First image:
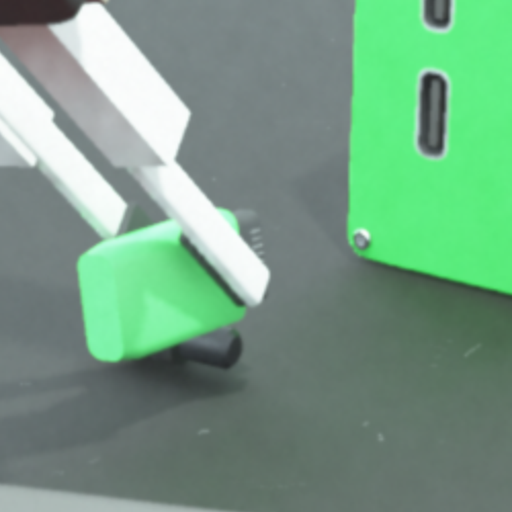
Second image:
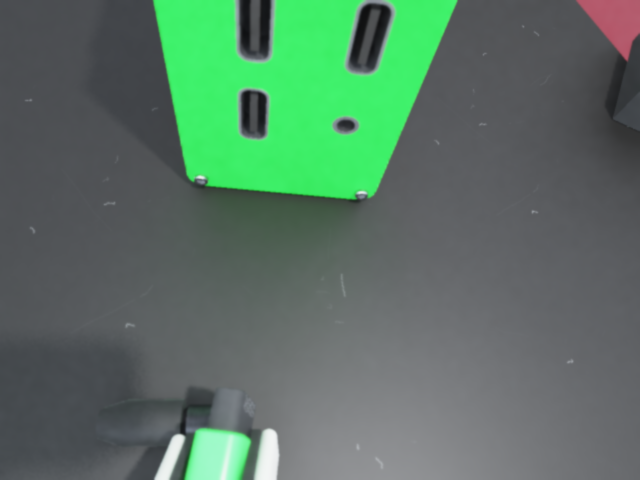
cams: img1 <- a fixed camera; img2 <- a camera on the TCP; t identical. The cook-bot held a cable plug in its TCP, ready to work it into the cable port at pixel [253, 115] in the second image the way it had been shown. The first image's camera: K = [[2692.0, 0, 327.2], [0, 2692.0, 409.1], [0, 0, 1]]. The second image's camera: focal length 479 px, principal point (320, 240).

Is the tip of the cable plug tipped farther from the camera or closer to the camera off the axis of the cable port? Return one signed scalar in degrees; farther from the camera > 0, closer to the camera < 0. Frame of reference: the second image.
0

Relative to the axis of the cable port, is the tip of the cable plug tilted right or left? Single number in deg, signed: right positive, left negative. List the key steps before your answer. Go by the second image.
Tip at (237, 396)
10 mm back along its center line: (229, 437)
If it were straight, that would be at (233, 437)
The difference has a component of 4.0 px left
At about 3.99 px/mm, that's 4.0 / 3.99 = 1.0 mm
Its rear end leans asin(1.0 / 10) = 6° that way, so its tip points right
So: 6

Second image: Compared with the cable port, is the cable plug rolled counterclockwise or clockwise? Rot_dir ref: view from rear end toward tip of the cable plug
counterclockwise

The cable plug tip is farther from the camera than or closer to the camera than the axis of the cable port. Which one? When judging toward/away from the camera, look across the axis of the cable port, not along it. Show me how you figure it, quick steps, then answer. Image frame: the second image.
The second image: tip at (237, 396), cable port at (253, 115)
The first image: tip at (252, 254), cable port at (432, 114)
Let g be the gap along the axis, d the offset away from the second image's camera, and s the offset to the right in the second image
s ≈ 3.9 mm
In the second image it looks 71.9 mm out along the axis: 0.75 g + 0.66 d - 0.01 s = 71.9
In the first image it looks 14.3 mm across the axis (down is positive): 0.85 d + 0.53 s = 14.3
Solving: g = 83.3 mm, d = 14.4 mm
So: farther

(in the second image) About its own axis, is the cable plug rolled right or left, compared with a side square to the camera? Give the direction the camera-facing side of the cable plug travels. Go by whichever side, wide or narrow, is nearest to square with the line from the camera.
left

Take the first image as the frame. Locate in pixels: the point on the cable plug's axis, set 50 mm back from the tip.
(102, 306)

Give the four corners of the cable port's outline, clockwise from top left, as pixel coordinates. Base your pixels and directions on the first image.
(421, 70), (447, 75), (443, 158), (417, 152)

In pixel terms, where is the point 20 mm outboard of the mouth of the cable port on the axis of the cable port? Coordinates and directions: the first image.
(390, 131)

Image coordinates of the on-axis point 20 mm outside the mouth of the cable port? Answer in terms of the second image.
(247, 166)

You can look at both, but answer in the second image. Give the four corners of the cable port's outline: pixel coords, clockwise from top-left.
(240, 88), (267, 91), (265, 139), (241, 136)

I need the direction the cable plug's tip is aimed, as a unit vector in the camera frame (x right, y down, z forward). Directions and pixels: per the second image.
[0.12, -0.87, 0.48]

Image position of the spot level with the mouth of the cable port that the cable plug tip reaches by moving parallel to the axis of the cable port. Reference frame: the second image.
(262, 145)

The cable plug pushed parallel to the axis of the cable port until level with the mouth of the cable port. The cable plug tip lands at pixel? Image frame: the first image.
(440, 171)
